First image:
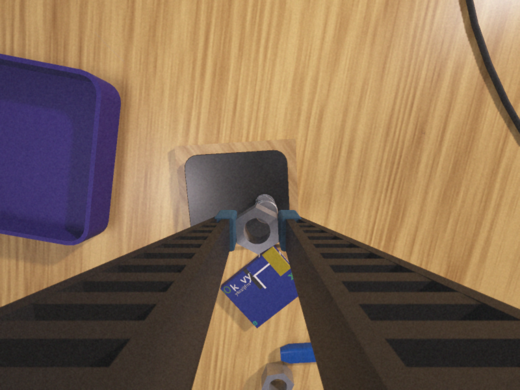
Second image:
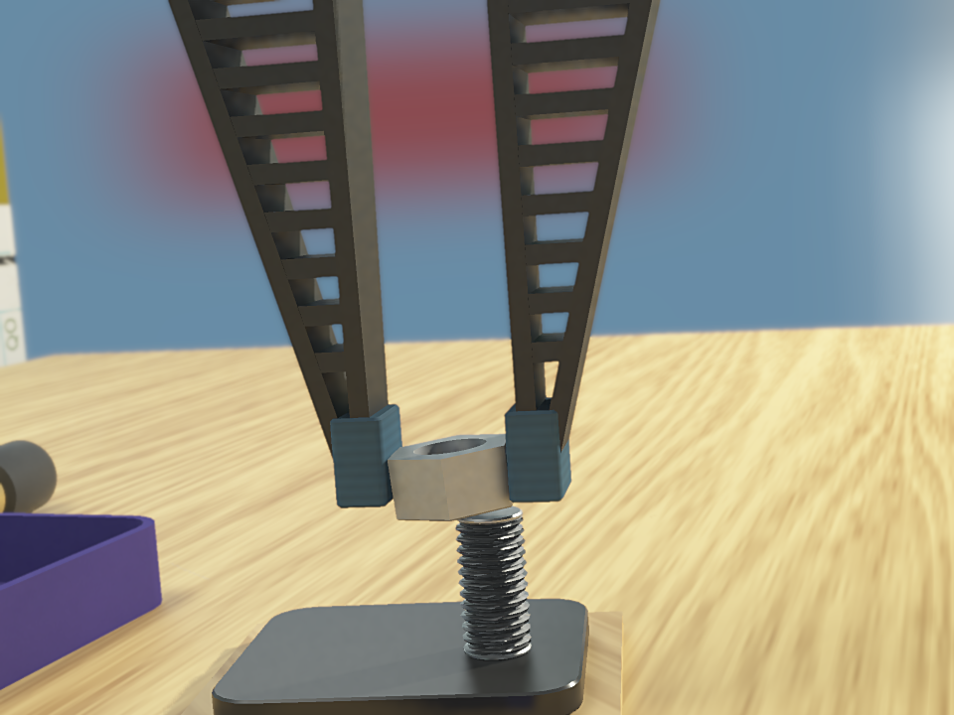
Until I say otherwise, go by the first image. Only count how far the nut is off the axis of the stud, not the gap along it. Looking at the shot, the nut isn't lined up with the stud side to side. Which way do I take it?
Right

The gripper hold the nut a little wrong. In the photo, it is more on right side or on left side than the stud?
Left side

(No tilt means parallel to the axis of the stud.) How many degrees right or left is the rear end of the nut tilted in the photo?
4° left.

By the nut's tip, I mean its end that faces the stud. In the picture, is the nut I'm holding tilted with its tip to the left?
No

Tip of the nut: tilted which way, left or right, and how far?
4° to the right

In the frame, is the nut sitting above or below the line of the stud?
Below

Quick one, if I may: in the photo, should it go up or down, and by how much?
Up, 6 mm
